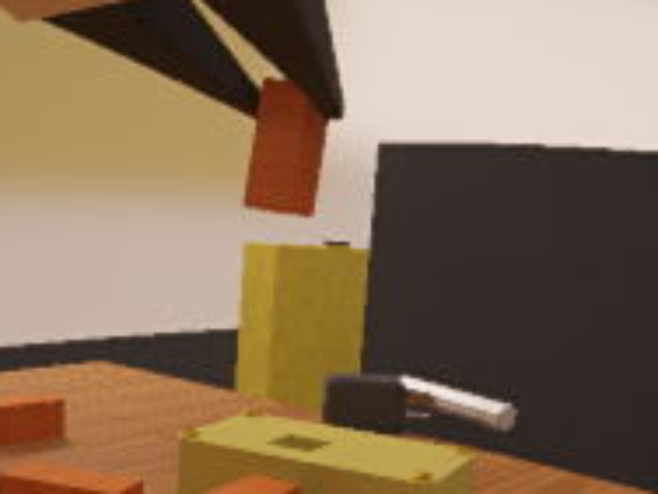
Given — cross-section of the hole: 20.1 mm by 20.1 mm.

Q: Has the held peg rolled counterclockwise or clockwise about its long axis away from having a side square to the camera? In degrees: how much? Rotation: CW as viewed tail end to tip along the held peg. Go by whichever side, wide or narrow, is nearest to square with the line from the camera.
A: Can't tell exactly from this view: somewhere between 41.0° clockwise and 9.0° clockwise. I'd look again from closer, or from another side.
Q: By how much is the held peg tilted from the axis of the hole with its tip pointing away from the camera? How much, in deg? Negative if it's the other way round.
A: -0.7
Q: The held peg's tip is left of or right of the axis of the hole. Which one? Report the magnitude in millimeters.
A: Left, 14 mm
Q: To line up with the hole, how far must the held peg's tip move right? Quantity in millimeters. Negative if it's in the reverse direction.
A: 14
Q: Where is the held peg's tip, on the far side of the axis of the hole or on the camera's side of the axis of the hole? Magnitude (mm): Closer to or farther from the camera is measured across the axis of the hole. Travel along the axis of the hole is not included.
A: Unclear from this view: probably between 20 mm to the camera's side and 4 mm to the far side. A closer look or another angle would help.
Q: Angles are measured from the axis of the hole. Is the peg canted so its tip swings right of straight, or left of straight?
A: Left
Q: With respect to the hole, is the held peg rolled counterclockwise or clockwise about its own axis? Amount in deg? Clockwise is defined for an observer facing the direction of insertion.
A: Hard to tell from this view: somewhere between 13.0° clockwise and 19.0° counterclockwise. A closer look or another angle would help.
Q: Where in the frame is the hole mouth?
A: (299,443)
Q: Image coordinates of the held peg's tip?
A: (278,212)
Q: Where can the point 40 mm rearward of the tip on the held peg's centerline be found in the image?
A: (295,108)
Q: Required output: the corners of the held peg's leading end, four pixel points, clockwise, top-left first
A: (242,207), (288,212), (313,218), (268,212)
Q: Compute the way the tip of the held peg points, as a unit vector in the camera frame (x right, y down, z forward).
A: [-0.16, 0.96, 0.25]
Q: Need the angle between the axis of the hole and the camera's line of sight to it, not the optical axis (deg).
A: 76.3°
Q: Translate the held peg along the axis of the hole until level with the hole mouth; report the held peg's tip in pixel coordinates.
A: (263,442)
